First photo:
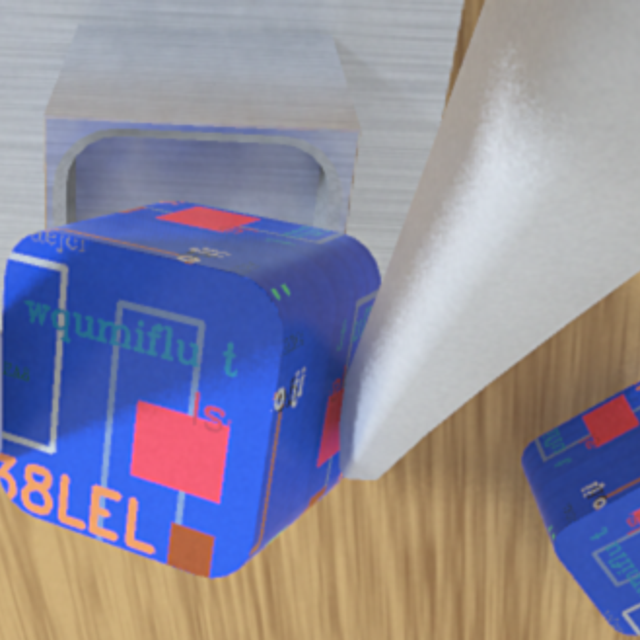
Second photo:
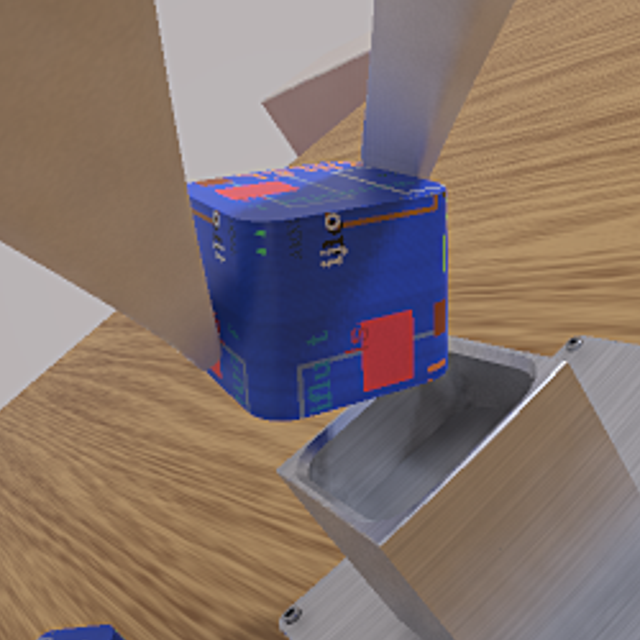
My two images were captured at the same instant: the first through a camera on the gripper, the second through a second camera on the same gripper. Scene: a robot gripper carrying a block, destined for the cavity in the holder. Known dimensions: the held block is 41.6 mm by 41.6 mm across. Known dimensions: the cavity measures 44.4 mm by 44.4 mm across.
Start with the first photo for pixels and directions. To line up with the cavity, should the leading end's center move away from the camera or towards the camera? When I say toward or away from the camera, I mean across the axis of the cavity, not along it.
Towards
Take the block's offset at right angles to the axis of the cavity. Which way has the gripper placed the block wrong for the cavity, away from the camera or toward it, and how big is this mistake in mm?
Away from the camera, 2.5 mm.
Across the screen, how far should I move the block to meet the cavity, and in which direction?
8.1 mm to the left
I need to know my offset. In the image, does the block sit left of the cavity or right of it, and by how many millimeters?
Right of it, 8.1 mm
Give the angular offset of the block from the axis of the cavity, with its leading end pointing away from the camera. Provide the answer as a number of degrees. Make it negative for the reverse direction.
15
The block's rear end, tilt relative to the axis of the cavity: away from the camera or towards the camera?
Towards
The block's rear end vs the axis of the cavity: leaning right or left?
Left
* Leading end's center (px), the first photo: [240, 348]
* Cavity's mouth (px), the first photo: [191, 269]
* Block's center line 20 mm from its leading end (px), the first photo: [180, 378]
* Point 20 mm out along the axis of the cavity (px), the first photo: [189, 323]
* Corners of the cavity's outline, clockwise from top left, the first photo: [64, 137], [337, 150], [305, 387], [65, 373]
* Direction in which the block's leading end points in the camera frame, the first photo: [0.52, -0.30, 0.80]
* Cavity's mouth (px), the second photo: [409, 421]
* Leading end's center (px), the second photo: [316, 361]
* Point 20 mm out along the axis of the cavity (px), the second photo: [359, 350]
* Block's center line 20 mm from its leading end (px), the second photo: [311, 266]
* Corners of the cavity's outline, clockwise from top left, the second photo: [291, 464], [428, 341], [544, 368], [383, 526]
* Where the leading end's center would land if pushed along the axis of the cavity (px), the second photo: [377, 445]
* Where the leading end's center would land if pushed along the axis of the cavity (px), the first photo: [238, 282]
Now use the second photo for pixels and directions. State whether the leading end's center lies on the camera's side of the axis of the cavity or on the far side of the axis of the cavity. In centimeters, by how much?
0.03 cm to the camera's side
